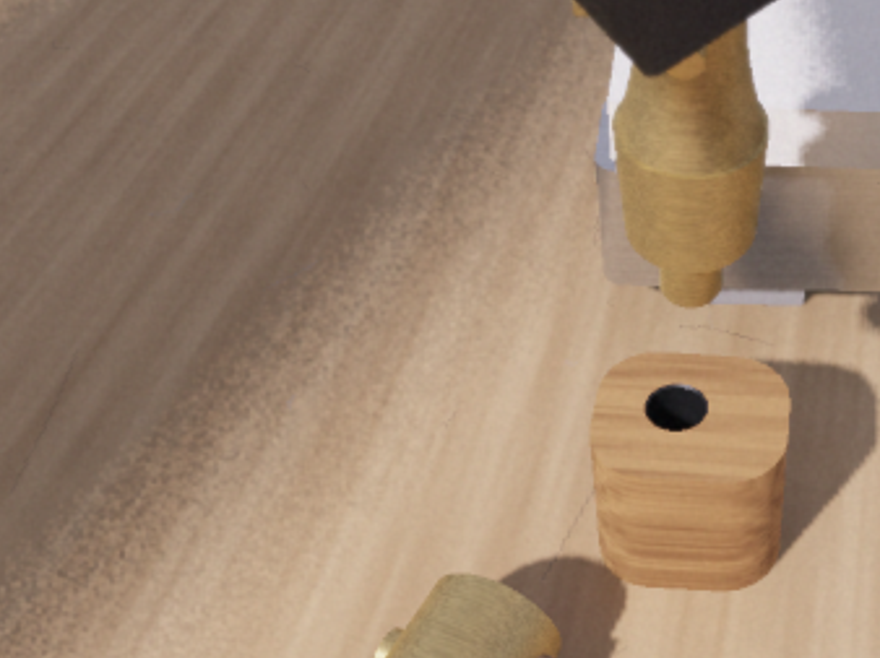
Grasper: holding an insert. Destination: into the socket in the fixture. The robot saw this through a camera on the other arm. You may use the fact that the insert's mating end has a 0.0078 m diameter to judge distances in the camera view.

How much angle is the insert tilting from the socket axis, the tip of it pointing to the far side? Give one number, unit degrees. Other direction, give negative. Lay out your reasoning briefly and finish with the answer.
If it were straight, the insert would be seen about 47° from end-on
It's seen about 41° from end-on
Its top leans 47 - 41 = 6° to the near side, so its tip points to the far side
So: +6

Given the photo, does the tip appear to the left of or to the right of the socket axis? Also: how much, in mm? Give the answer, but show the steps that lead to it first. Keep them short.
Tip at (690, 285), socket at (676, 407)
Gap along the axis ≈ 24.1 mm
Pushed straight in, it lands at (691, 411)
Its miss has a component of 15.0 px right
Scale that way ≈ 7.25 px/mm
Offset = 15.0 / 7.25 = 2.1 mm
So: right, 2.1 mm

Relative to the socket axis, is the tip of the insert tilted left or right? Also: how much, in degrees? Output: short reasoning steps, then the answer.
Tip at (690, 285)
30 mm back along its center line: (691, 104)
If it were straight, that would be at (689, 85)
The difference has a component of 1.4 px right
At about 9.29 px/mm, that's 1.4 / 9.29 = 0.2 mm
Its top leans asin(0.2 / 30) = 0° that way
So: 0 deg
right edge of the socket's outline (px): (705, 406)
